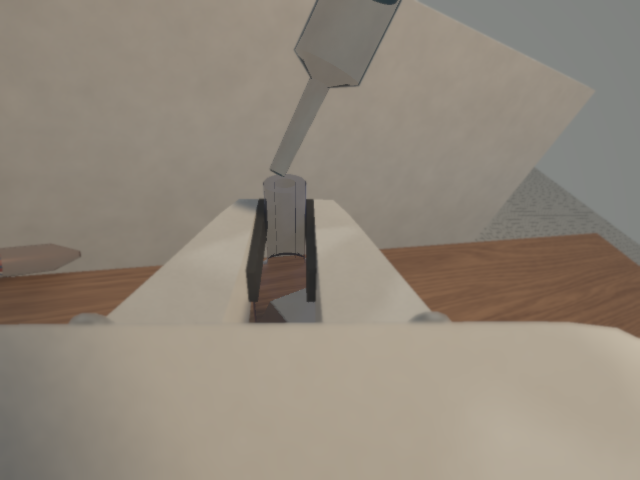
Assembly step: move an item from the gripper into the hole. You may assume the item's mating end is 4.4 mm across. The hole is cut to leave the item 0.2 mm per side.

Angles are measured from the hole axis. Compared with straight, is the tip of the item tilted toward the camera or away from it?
The tip is tilted 18° toward the camera.
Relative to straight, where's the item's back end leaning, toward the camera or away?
It's leaning away from the camera.
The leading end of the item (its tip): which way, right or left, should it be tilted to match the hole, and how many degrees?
Right, 27°
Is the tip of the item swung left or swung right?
It's swung left.
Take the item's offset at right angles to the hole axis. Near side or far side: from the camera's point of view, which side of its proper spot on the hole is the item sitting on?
Near side
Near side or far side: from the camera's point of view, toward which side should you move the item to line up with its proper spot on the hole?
Far side
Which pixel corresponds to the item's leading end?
(276, 173)
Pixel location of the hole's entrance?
(284, 183)
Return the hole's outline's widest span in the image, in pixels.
21
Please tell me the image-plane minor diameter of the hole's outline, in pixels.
10
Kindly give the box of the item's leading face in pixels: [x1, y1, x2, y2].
[269, 169, 284, 177]
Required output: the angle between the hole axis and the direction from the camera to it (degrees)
64
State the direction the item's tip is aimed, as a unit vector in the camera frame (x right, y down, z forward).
[-0.45, 0.87, 0.21]
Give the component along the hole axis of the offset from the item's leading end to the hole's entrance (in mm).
3.7
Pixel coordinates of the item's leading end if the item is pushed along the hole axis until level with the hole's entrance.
(277, 189)
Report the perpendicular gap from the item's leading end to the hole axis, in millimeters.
3.2
